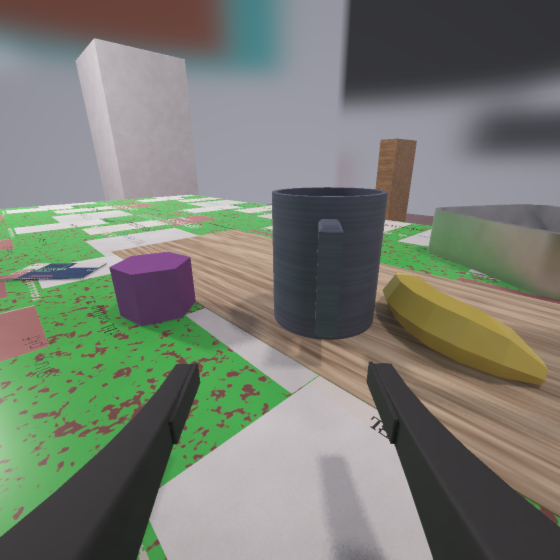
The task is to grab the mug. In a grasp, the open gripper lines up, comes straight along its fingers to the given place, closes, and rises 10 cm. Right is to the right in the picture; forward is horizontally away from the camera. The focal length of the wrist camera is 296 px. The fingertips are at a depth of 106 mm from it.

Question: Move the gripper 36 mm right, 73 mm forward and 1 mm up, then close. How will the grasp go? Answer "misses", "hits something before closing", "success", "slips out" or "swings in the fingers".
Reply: success

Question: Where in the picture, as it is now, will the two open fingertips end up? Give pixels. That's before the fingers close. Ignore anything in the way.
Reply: (292, 289) and (395, 288)
